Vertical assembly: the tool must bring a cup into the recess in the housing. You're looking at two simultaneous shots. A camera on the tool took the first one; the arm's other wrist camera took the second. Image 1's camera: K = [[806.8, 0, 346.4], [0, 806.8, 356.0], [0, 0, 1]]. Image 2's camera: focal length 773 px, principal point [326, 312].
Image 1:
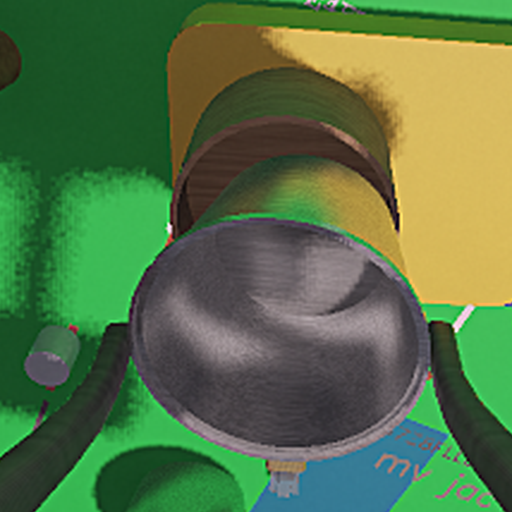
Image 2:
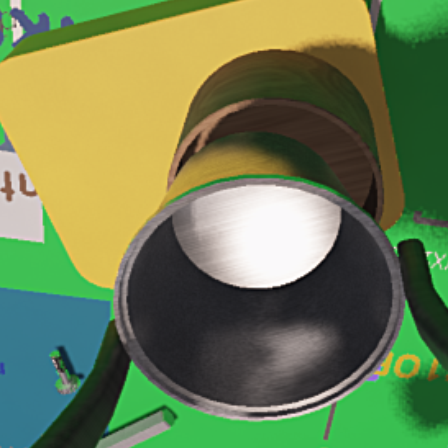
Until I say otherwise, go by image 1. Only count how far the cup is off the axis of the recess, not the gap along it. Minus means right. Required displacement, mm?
5 mm
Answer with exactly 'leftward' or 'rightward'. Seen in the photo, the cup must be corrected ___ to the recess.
leftward
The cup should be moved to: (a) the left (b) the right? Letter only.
a
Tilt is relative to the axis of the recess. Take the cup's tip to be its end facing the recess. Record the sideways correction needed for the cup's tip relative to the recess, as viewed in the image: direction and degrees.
Left, 5°
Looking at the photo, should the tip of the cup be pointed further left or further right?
It should be pointed further left.
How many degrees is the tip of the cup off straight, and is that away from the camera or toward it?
2°, toward the camera
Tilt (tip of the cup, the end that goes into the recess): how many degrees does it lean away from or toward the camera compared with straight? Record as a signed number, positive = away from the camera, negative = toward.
-2°
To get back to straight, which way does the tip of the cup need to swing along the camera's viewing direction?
Away from the camera
